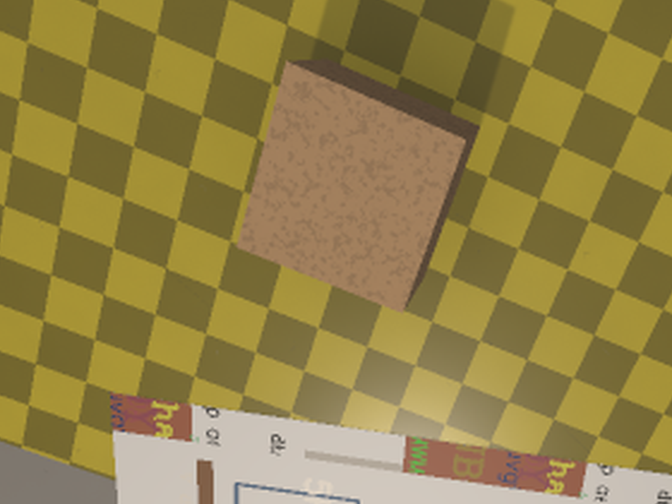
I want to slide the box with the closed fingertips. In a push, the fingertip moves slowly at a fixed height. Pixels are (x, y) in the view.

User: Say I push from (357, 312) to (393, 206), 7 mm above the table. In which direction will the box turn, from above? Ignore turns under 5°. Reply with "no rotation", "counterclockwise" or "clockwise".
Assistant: counterclockwise
